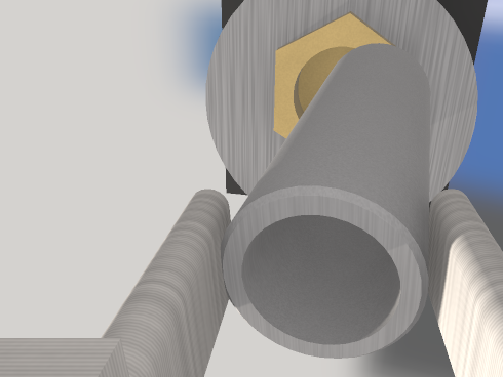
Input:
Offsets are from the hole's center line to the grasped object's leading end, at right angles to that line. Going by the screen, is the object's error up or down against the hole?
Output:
The error is up on the screen.
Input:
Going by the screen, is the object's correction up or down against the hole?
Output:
The correction is down on the screen.
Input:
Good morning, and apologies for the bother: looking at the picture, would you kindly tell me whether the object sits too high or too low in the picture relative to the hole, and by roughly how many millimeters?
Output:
Too high, by 7.5 mm
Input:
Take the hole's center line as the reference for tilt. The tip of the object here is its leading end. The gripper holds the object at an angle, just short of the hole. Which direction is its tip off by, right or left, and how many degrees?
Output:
Right, 5.4 degrees
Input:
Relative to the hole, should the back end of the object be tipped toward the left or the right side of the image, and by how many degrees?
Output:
Toward the right side, 5.4 degrees
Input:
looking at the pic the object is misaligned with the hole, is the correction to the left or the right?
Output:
to the left
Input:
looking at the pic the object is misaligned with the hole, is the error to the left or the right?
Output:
to the right
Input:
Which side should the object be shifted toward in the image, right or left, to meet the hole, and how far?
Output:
Left, 14.1 mm
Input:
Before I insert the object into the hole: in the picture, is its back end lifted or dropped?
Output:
Dropped
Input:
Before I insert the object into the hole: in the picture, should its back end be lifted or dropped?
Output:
Lifted
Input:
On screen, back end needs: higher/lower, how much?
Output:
Higher, 3.1°
